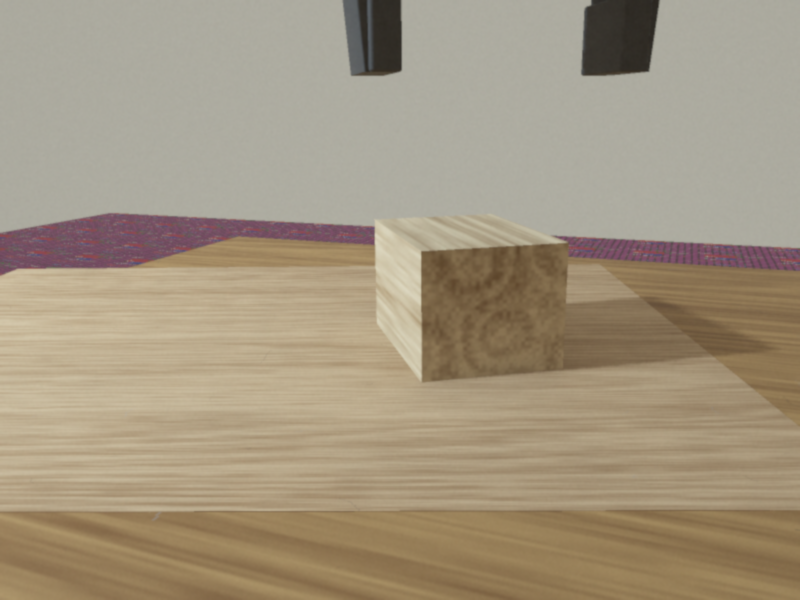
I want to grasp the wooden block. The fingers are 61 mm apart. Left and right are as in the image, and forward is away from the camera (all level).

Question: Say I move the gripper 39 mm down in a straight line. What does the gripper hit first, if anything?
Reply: Nothing
